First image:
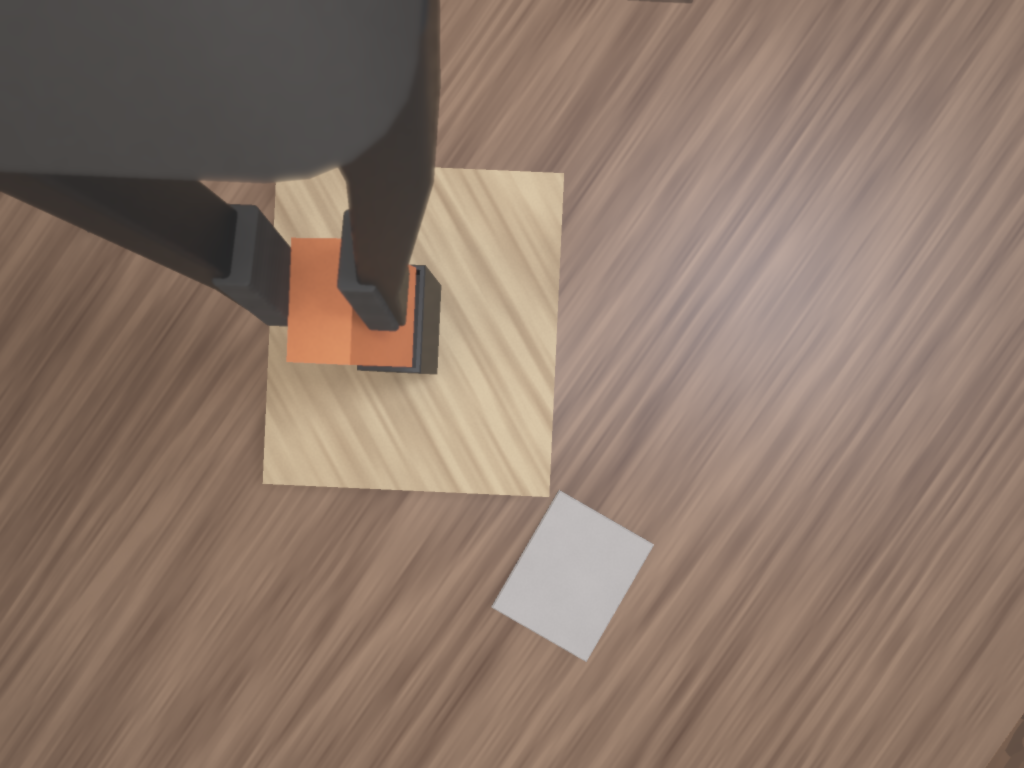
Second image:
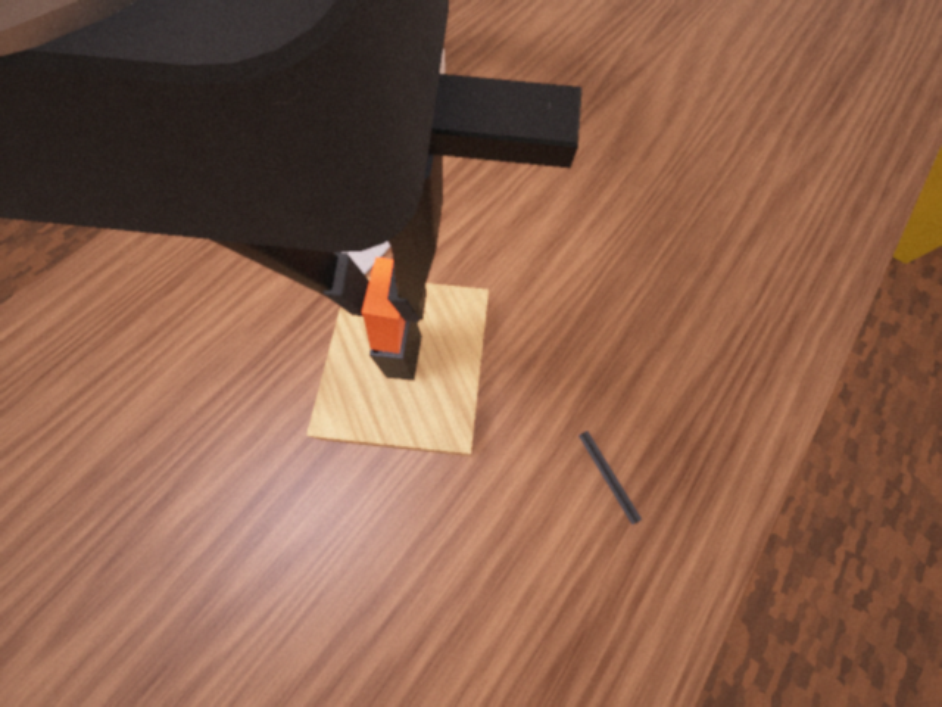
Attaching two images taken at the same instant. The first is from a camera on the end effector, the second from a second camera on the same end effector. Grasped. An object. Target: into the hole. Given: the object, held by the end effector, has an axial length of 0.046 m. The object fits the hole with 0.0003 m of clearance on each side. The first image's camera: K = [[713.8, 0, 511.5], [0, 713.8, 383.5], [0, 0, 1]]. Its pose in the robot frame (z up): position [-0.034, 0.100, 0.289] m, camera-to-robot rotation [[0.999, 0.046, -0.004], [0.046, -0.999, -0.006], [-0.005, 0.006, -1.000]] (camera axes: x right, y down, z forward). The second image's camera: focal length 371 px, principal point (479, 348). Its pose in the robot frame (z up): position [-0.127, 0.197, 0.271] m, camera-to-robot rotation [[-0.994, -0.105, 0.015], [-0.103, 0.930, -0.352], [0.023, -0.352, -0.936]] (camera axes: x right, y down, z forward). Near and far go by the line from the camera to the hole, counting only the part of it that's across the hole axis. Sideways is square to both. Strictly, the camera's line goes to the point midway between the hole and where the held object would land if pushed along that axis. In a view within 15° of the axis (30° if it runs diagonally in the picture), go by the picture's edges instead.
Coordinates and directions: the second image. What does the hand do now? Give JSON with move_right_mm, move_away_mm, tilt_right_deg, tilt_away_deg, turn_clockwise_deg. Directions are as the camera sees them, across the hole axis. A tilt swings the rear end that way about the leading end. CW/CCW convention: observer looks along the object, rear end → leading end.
{"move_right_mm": 0.0, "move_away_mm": 0.0, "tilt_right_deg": -9, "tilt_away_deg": 5, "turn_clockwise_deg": 0}
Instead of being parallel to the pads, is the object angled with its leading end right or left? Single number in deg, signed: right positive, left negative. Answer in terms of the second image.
-9.8
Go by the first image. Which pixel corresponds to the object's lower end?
(388, 316)
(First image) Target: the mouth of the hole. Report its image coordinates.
(391, 317)
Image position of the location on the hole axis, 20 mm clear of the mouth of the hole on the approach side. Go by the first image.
(378, 311)
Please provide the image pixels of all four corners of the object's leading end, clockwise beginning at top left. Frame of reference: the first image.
(365, 266), (415, 267), (411, 366), (361, 364)
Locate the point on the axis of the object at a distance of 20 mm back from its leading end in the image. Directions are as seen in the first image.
(362, 310)
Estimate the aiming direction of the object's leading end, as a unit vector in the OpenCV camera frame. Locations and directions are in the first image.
[0.17, -0.01, 0.98]
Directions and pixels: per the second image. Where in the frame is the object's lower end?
(389, 327)
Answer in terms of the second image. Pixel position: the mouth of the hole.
(391, 330)
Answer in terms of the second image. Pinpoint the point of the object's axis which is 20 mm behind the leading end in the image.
(388, 311)
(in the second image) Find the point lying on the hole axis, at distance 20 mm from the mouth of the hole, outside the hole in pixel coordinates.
(383, 315)
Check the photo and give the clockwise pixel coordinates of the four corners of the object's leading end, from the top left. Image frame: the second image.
(380, 301), (408, 306), (399, 353), (370, 348)
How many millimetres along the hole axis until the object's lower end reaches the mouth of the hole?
4 mm
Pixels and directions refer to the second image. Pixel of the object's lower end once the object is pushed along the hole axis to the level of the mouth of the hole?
(391, 330)
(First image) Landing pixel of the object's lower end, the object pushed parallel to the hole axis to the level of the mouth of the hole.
(390, 317)
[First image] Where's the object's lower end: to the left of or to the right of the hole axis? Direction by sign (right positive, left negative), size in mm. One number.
0
